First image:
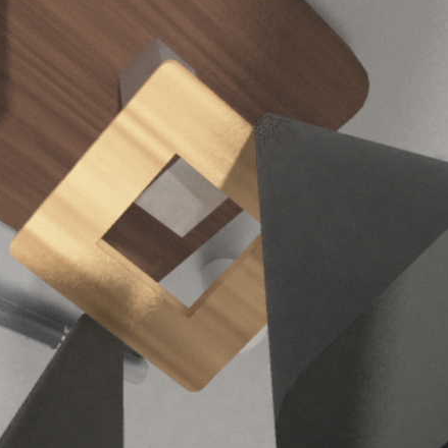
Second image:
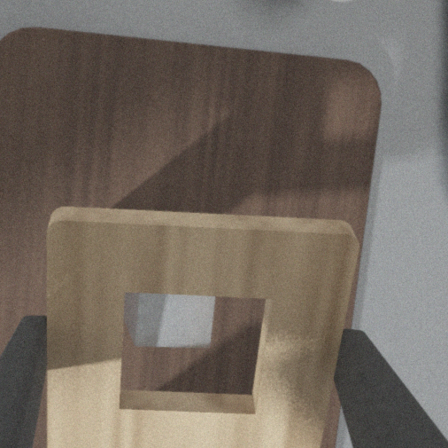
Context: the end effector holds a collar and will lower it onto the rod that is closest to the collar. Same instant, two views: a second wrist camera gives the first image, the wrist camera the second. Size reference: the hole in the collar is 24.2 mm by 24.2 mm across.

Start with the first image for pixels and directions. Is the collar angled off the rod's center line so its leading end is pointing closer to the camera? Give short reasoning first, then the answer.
If it were straight, the collar would be seen about 37° from end-on
It's seen about 19° from end-on
Its rear end leans 37 - 19 = 18° closer to the camera, so its leading end points farther from the camera
Answer: No
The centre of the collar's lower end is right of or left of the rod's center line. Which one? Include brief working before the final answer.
Leading end at [182, 229], rod at [182, 198]
Gap along the axis ≈ 12.0 mm
Pushed straight on, it lands at [176, 196]
Its miss has a component of 5.2 px left
Scale that way ≈ 4.71 px/mm
Offset = 5.2 / 4.71 = 1.1 mm
Answer: Left
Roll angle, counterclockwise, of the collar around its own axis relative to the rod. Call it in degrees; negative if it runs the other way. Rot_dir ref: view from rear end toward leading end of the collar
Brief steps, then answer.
Across its leading end, its midline runs from [86, 151] to [273, 303]
Matched to the rod, that would run from [91, 145] to [268, 308]
So it's rolled about 3° counterclockwise
Answer: 3
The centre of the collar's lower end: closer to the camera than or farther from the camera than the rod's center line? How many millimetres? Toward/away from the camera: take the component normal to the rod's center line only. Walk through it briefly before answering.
The first image: leading end at [182, 229], rod at [182, 198]
The second image: leading end at [191, 337], rod at [176, 310]
Let g be the gap along the axis, d the offset away from the first image's camera, and s the offset to the right in the first image
s ≈ -1.1 mm
In the first image it looks 6.2 mm out along the axis: 0.57 g + 0.82 d = 6.2
In the second image it looks -0.4 mm across the axis (right is positive): 0.95 d - 0.3 s = -0.4
Solving: g = 12.0 mm, d = -0.8 mm
Answer: 0.8 mm closer
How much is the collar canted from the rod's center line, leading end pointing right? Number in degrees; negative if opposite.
4
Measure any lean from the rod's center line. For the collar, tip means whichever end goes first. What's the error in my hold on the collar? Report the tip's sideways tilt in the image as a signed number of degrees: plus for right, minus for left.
4°
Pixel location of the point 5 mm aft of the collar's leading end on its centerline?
[182, 238]
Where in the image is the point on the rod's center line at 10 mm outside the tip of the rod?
[187, 225]
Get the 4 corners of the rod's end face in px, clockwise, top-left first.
[133, 201], [182, 156], [230, 195], [182, 237]
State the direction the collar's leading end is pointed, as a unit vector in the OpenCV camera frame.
[0.00, -0.31, 0.95]
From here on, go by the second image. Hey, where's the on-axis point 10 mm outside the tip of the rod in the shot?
[187, 327]
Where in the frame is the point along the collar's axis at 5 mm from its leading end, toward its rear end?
[193, 355]
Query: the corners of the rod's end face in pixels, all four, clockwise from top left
[141, 270], [217, 274], [209, 348], [134, 346]
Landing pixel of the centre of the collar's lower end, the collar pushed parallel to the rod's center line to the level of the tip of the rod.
[178, 316]
